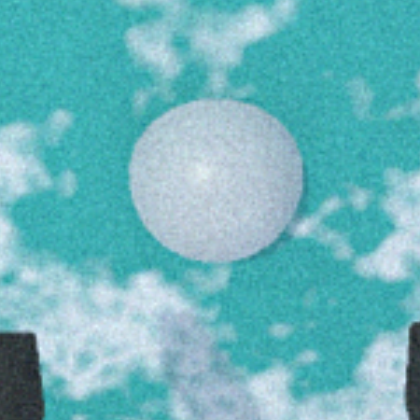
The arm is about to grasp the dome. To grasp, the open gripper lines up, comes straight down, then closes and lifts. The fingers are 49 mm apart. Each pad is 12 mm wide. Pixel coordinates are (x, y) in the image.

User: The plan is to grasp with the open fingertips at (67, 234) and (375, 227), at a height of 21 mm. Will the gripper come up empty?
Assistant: Yes
